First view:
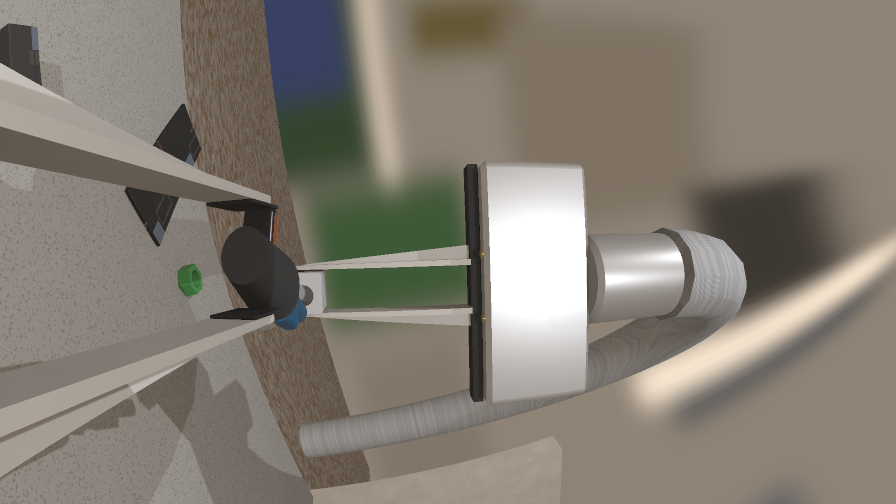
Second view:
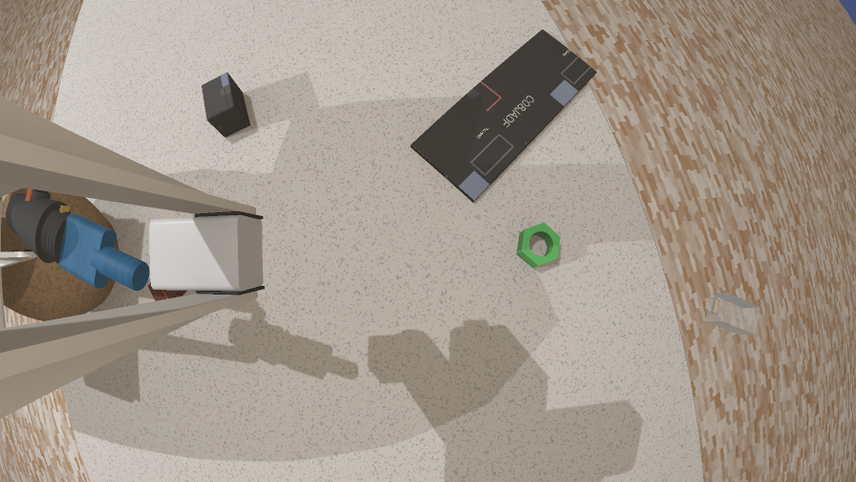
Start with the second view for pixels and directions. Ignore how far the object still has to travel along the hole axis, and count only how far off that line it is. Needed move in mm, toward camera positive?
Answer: 2.2 mm
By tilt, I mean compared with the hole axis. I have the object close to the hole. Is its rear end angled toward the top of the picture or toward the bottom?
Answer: Top
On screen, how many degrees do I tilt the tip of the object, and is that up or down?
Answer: 18.1°, up
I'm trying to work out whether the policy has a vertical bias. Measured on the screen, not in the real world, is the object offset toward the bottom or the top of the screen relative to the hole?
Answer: Bottom
